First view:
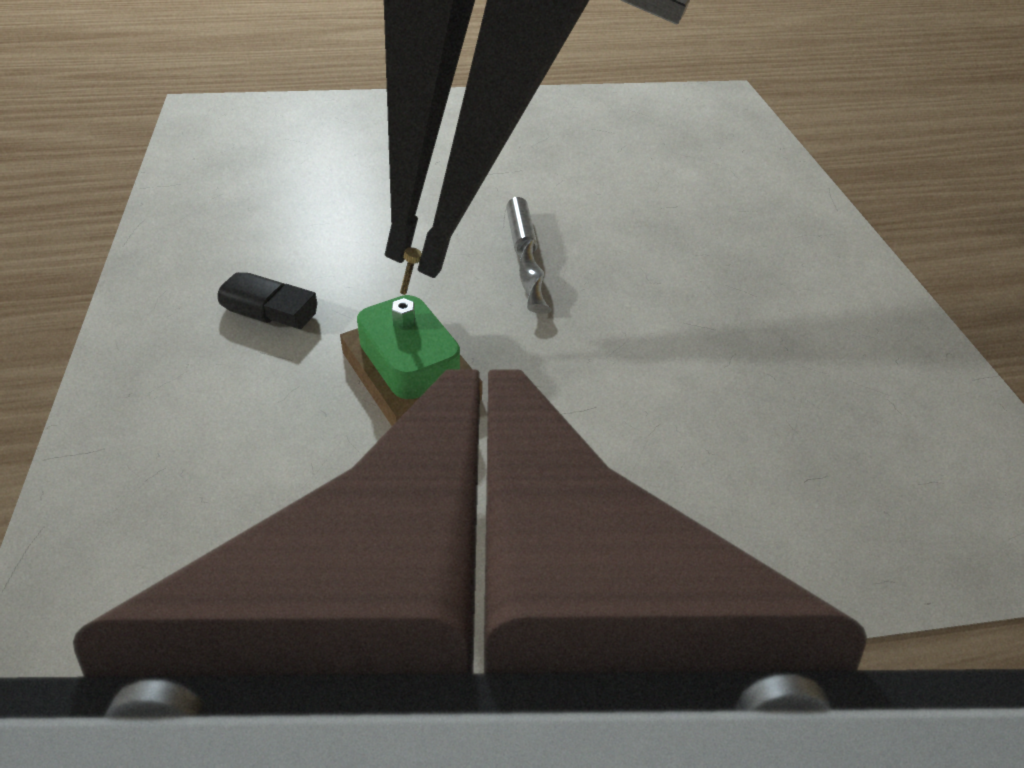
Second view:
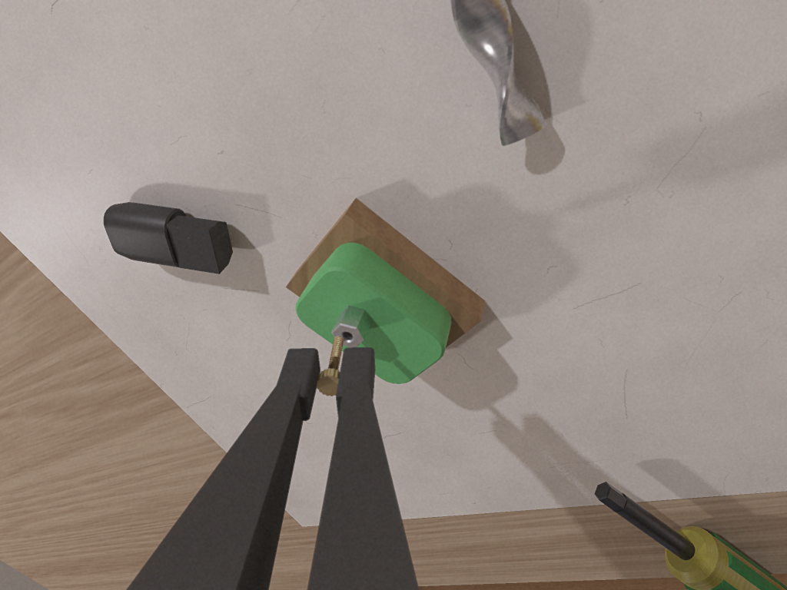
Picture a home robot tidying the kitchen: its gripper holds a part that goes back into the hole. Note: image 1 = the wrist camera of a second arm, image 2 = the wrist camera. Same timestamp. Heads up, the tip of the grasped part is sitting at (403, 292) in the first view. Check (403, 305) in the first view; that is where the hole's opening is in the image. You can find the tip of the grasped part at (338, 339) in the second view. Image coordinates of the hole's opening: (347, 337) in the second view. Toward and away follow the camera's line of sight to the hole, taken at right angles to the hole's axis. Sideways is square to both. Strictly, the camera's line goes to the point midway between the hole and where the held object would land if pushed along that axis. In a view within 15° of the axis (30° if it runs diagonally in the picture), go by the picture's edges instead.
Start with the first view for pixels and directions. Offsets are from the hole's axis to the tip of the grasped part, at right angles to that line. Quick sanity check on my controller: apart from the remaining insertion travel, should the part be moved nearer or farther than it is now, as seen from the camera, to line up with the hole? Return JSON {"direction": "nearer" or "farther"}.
{"direction": "nearer"}
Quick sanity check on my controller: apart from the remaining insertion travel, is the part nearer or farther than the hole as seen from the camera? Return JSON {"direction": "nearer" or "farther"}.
{"direction": "farther"}
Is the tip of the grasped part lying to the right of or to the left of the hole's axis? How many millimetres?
Right, 0.5 mm
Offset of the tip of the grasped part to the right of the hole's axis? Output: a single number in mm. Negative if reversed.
0.5
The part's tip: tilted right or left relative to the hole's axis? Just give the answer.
Left
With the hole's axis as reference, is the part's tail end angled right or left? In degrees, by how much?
Right, 15°
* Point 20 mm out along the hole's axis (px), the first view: (400, 267)
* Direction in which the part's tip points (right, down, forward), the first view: [-0.29, 0.70, 0.65]
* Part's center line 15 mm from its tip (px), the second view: (332, 371)
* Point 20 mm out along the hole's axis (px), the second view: (325, 383)
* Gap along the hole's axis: 4.6 mm
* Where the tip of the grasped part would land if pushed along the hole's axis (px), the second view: (343, 329)
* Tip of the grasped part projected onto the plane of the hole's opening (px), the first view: (403, 301)
